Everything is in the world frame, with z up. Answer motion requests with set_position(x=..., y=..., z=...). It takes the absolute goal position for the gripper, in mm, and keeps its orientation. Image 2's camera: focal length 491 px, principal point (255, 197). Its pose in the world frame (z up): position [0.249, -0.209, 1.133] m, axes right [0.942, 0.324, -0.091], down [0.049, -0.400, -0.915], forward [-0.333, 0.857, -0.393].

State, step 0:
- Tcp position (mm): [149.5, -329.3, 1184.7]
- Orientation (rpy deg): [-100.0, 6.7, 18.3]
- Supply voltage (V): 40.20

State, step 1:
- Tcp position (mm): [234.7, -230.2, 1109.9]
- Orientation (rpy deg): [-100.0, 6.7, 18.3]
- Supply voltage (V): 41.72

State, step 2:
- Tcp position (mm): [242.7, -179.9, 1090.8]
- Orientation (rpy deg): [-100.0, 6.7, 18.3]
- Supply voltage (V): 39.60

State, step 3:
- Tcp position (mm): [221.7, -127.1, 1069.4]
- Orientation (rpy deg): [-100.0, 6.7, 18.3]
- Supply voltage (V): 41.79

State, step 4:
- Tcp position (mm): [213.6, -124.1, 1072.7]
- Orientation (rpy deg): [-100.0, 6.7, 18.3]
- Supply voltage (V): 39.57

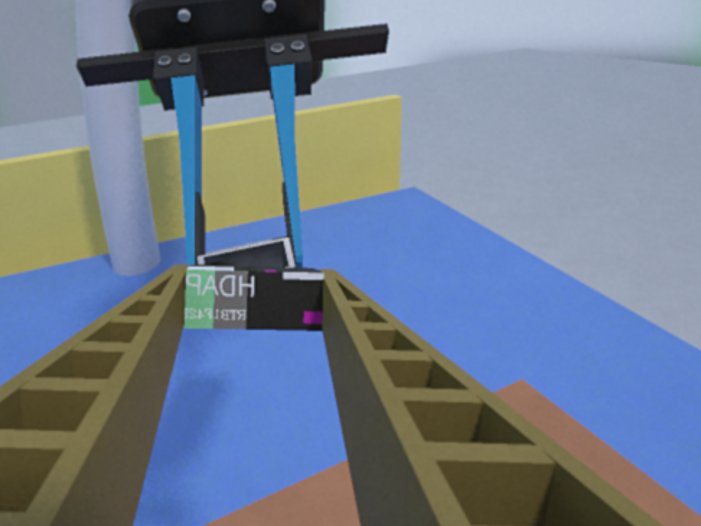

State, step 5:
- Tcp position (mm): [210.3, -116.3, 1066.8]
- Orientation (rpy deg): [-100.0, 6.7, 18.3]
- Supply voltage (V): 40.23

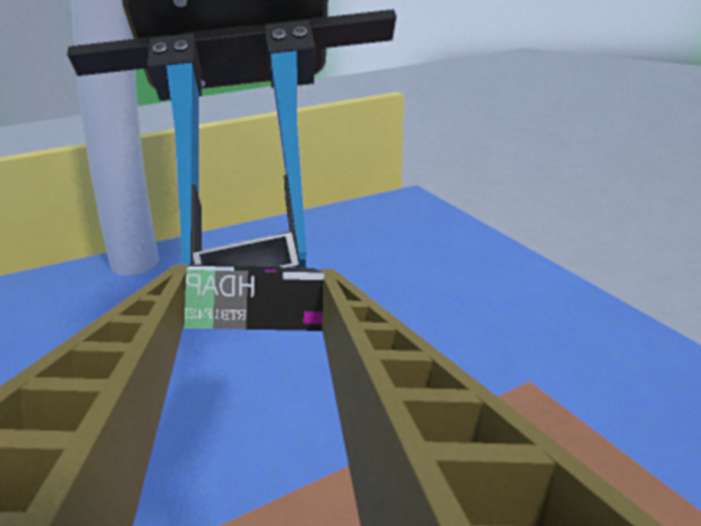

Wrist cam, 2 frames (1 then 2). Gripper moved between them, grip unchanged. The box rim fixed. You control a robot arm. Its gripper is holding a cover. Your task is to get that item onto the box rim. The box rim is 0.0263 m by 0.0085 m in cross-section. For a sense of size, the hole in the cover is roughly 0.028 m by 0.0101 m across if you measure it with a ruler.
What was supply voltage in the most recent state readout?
40.23 V
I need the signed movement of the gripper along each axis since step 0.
[60.8, 213.0, -117.9]
